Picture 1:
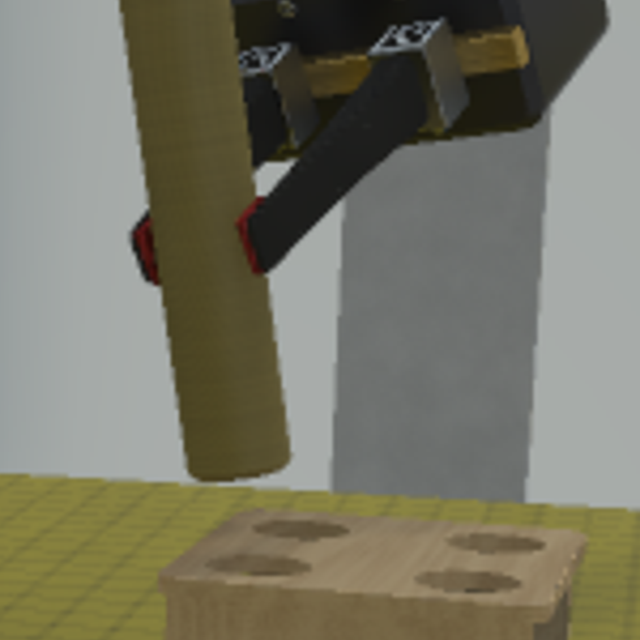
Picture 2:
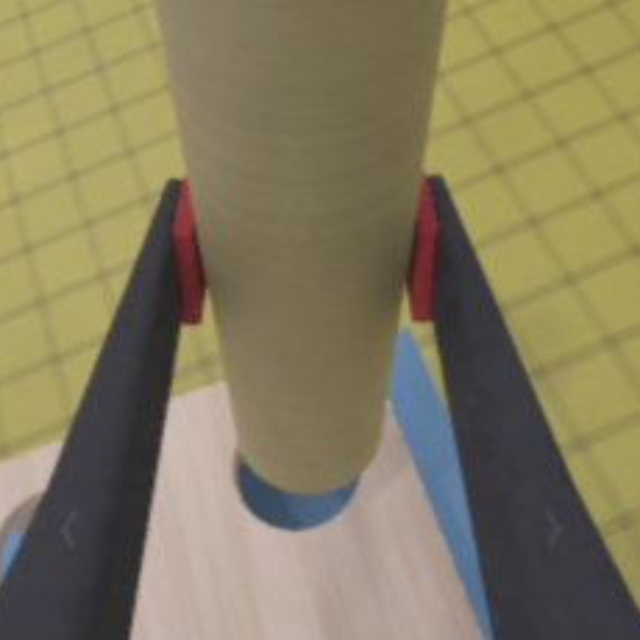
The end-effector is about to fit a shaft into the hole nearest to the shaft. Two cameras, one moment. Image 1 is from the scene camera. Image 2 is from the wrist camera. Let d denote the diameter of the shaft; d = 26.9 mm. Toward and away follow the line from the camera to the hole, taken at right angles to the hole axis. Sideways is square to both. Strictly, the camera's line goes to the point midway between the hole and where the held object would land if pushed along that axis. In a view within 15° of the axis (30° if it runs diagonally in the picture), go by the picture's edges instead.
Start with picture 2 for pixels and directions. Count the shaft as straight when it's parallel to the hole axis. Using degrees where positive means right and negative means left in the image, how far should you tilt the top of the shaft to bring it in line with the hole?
-10°
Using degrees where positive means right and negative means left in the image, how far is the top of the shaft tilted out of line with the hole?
10°
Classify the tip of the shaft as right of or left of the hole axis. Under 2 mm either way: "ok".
right
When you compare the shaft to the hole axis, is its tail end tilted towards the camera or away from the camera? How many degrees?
0 degrees
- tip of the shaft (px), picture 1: (240, 473)
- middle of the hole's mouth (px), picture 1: (258, 565)
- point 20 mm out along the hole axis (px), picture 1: (261, 487)
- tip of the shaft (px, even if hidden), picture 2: (308, 425)
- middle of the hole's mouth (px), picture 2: (296, 462)
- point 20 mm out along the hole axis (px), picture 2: (278, 433)
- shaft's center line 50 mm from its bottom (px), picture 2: (306, 280)
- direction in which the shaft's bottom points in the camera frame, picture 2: [0.03, 0.58, 0.81]
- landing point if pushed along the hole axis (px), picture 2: (326, 460)
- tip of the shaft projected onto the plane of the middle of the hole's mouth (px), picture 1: (237, 562)
